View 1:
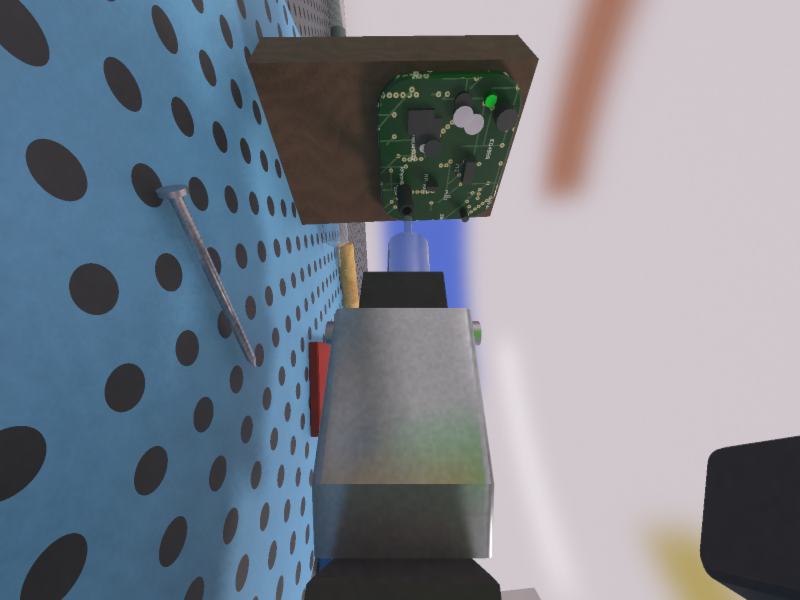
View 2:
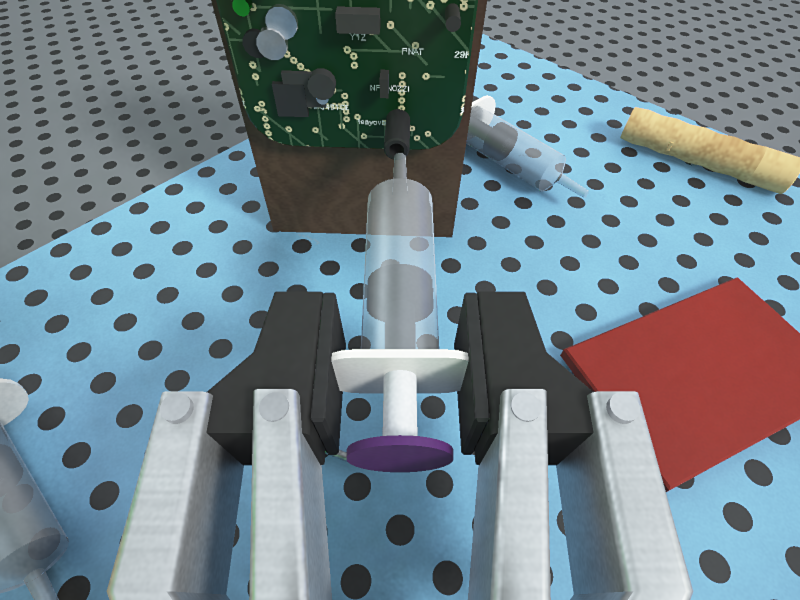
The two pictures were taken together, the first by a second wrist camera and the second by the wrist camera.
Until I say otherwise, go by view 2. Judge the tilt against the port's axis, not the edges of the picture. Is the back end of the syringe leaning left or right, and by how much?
Right, 2°

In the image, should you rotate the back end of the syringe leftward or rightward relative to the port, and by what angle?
Leftward, 2°

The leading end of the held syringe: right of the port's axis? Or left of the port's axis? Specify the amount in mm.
1.0 mm right

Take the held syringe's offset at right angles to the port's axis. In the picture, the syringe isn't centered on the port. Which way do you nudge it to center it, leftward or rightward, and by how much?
Leftward, 1.0 mm

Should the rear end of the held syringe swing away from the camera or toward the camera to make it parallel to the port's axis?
Toward

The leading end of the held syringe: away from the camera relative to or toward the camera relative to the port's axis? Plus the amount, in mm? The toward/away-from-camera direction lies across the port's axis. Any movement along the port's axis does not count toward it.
0.2 mm toward
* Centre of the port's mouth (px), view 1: [406, 211]
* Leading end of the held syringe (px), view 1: [407, 218]
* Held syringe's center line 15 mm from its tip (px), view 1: [408, 245]
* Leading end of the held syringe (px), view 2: [400, 157]
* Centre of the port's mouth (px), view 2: [396, 150]
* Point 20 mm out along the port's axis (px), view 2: [393, 203]
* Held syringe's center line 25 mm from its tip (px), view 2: [400, 234]
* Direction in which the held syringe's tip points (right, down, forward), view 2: [0.00, -0.85, 0.53]
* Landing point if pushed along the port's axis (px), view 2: [400, 149]
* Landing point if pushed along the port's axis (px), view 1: [407, 212]

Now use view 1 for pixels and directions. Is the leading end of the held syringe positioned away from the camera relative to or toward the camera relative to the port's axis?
Away

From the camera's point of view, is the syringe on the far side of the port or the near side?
The far side
